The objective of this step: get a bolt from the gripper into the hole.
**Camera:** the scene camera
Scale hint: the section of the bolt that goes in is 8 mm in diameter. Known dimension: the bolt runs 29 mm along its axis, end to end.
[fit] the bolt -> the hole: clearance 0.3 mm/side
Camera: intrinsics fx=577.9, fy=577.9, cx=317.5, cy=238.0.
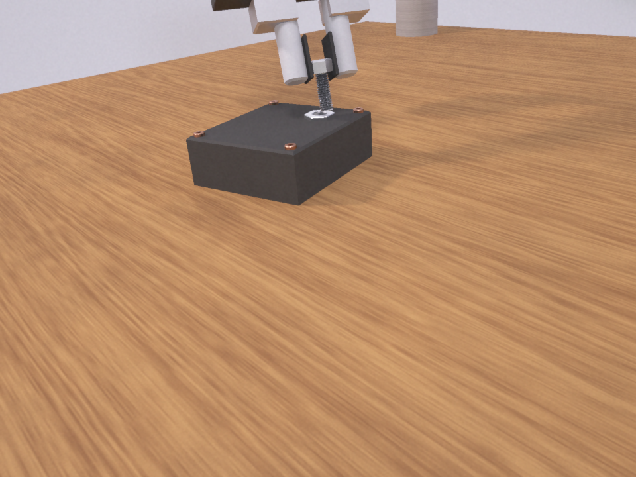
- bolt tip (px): (326, 110)
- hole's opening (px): (319, 113)
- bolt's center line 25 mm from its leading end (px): (320, 66)
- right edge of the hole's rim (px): (326, 112)
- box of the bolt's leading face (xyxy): [320, 109, 333, 111]
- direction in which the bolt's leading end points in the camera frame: [0.16, 0.93, 0.33]
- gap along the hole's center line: 1.9 mm
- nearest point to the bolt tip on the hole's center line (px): (319, 110)
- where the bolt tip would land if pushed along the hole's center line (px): (326, 113)
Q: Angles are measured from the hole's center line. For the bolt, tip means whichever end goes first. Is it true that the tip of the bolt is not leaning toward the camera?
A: No
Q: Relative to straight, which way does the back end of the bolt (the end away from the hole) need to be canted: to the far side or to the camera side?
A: Camera side
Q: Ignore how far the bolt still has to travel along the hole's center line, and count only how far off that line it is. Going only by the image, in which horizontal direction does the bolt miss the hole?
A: Rightward
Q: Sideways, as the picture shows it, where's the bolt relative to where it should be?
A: Too far right
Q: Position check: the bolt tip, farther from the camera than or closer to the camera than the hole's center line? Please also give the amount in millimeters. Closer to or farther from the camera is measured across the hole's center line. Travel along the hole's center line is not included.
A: Unclear from this view: probably between 8.0 mm closer and 2.0 mm farther. A closer look or another angle would help.
